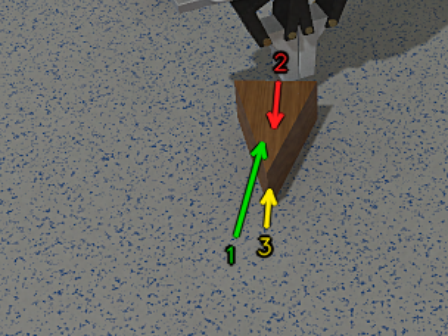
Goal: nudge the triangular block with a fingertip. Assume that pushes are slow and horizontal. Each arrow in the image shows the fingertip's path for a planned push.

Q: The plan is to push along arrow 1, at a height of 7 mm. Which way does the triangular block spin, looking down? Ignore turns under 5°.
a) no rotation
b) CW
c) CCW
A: c
